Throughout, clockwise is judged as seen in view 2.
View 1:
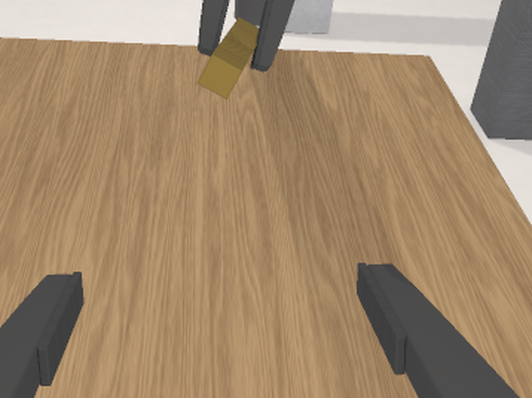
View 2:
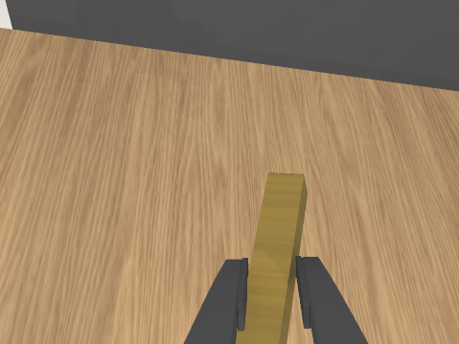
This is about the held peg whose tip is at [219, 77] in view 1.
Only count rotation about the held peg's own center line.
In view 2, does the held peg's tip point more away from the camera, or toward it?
away
